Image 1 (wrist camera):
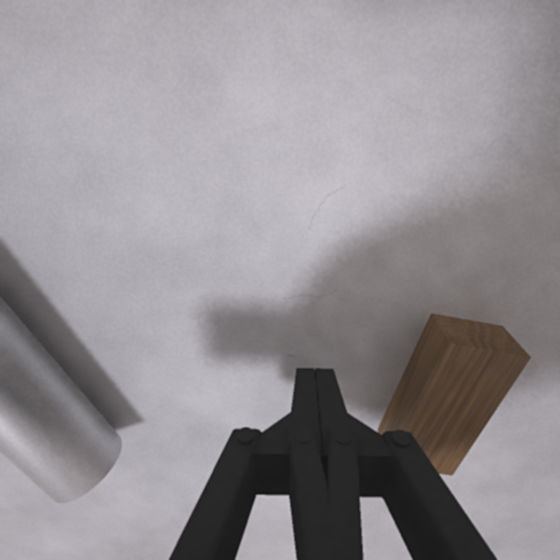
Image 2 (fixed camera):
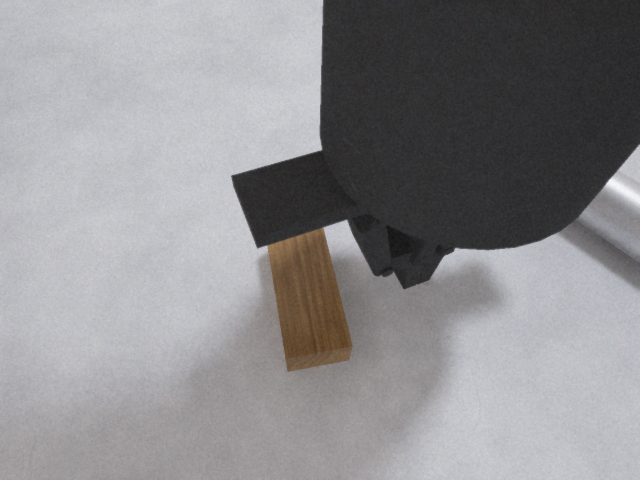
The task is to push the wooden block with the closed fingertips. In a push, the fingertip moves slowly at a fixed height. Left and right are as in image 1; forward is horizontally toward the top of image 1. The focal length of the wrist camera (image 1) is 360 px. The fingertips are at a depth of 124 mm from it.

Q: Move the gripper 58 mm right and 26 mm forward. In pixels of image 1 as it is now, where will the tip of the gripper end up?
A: [505, 327]

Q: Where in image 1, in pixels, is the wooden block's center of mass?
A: [442, 398]

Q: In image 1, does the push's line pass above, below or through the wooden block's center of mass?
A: Above it

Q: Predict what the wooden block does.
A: It slides, and turns clockwise by about 40° (seen from above).

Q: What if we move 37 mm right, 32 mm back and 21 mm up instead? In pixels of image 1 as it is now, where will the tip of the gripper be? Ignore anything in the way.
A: [424, 504]
